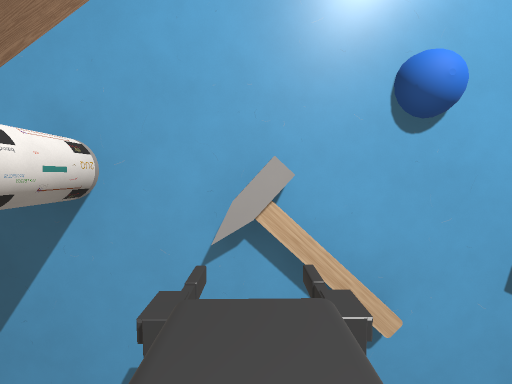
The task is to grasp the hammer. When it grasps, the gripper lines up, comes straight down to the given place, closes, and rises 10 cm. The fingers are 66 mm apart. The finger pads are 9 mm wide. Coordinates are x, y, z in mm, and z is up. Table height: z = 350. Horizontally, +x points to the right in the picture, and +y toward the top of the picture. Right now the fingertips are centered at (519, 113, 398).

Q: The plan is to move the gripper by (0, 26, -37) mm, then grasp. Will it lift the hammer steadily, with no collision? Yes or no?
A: No

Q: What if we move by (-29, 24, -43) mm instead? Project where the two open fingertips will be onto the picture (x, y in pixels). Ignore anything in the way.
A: (182, 225) and (259, 225)

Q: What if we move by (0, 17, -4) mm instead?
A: (207, 247) and (301, 247)

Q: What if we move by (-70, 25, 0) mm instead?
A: (102, 238) and (199, 238)
